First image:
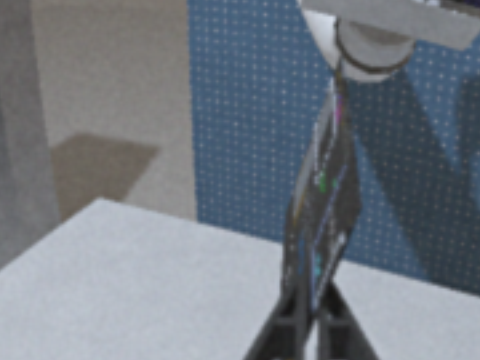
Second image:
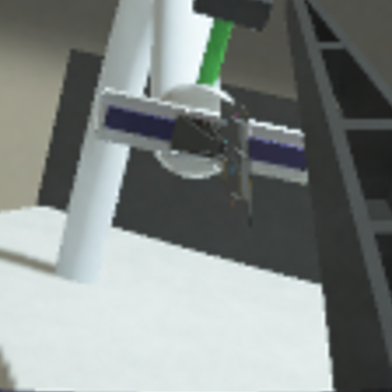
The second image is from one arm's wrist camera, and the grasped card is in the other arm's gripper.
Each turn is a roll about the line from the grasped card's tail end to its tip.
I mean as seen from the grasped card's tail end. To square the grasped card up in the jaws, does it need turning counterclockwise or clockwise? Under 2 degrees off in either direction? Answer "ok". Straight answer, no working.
counterclockwise
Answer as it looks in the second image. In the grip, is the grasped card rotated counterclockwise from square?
yes
